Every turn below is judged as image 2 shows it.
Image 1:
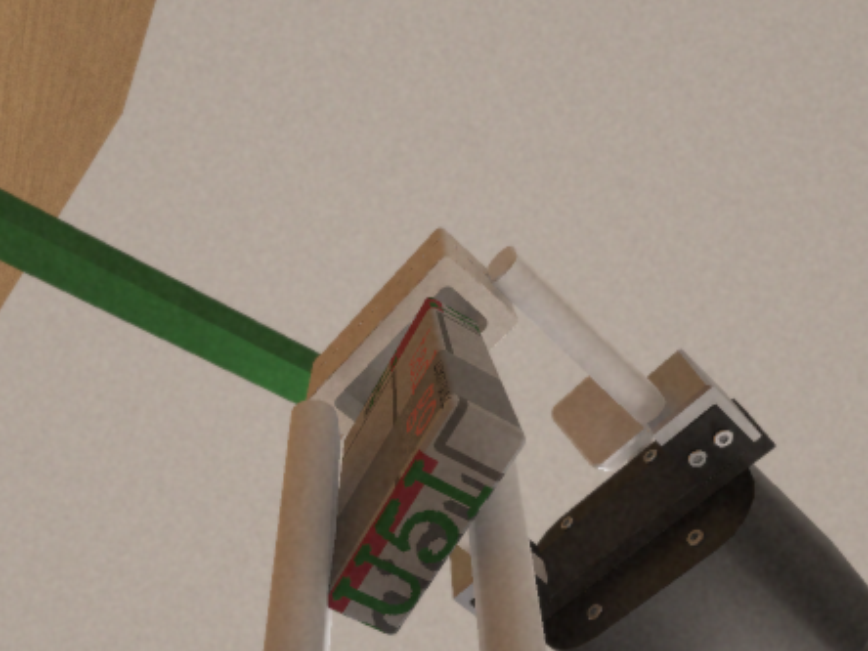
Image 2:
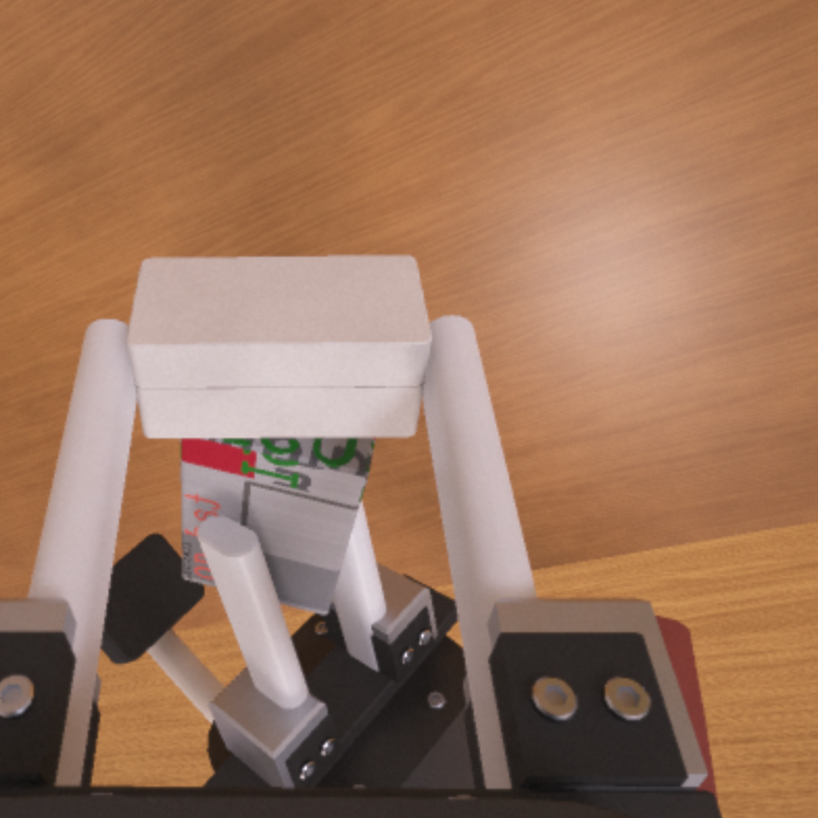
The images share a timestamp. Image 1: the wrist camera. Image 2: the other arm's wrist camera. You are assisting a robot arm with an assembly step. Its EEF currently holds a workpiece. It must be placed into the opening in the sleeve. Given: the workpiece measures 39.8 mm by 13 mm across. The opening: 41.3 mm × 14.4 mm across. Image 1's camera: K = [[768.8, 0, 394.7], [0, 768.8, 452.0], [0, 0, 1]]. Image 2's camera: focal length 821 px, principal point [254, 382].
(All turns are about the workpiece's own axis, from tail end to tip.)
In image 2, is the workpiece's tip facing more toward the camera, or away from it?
Toward

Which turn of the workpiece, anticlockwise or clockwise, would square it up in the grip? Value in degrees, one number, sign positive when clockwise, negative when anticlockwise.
30
